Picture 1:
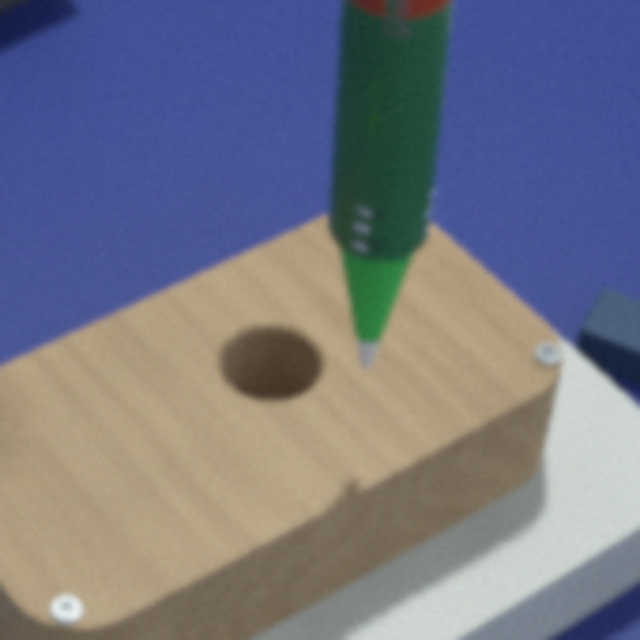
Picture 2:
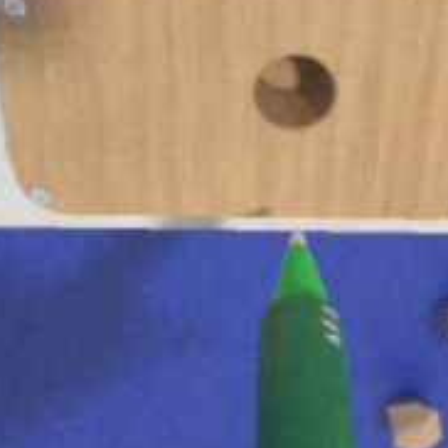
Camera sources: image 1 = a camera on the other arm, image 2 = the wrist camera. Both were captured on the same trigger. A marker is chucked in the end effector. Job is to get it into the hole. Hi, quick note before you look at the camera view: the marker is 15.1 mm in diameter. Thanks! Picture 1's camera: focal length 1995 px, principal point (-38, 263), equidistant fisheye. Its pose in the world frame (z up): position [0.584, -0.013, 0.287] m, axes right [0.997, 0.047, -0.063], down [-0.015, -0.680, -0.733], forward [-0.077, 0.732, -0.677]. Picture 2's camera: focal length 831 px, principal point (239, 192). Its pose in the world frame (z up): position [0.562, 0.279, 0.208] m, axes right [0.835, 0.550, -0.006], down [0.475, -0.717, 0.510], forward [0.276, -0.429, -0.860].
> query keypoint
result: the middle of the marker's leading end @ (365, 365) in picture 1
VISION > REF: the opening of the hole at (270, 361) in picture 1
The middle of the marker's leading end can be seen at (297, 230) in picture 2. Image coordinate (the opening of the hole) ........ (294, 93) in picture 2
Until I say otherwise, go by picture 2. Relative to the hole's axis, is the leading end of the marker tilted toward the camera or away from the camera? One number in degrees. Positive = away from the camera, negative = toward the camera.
-1
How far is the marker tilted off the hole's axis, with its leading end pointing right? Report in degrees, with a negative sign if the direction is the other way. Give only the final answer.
+2
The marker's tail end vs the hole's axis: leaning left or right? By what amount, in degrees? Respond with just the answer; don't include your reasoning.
left, 2 deg
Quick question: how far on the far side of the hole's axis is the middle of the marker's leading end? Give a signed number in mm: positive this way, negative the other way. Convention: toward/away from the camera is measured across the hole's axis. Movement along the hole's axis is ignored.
+23
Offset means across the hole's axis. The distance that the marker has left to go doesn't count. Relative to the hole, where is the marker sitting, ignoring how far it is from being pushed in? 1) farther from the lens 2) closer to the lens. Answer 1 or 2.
1
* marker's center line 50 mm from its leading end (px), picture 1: (387, 125)
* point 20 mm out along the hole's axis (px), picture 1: (275, 276)
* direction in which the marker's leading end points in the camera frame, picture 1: [0.08, 0.71, 0.70]
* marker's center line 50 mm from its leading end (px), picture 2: (303, 407)
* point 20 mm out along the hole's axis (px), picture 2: (299, 135)
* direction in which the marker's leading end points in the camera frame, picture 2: [0.04, -0.53, 0.85]
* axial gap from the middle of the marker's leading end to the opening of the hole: 18 mm
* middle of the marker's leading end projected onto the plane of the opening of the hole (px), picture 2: (292, 186)
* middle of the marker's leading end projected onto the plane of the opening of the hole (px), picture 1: (356, 443)
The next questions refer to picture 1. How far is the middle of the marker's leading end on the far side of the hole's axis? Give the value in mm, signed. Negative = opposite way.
-17
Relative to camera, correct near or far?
Far
